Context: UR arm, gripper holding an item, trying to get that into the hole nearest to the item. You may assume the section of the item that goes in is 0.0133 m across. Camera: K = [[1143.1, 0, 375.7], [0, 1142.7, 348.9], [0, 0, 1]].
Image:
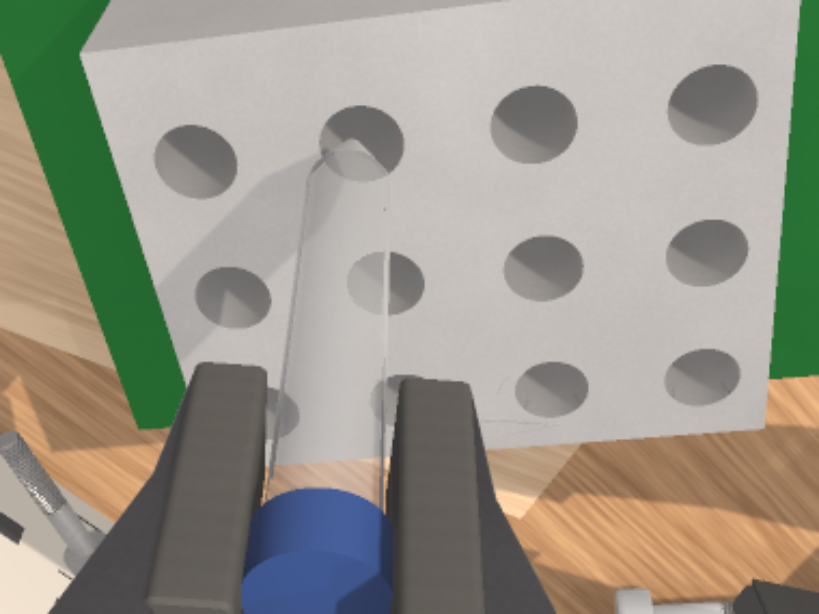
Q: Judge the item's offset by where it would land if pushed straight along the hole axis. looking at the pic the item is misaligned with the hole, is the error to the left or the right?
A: to the left

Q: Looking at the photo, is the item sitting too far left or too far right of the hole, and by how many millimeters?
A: Too far left, 1.6 mm

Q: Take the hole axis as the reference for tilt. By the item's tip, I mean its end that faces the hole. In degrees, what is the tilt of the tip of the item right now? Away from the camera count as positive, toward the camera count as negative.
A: -2°

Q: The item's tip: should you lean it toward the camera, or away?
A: away

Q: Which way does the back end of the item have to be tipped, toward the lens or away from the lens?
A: Toward the lens
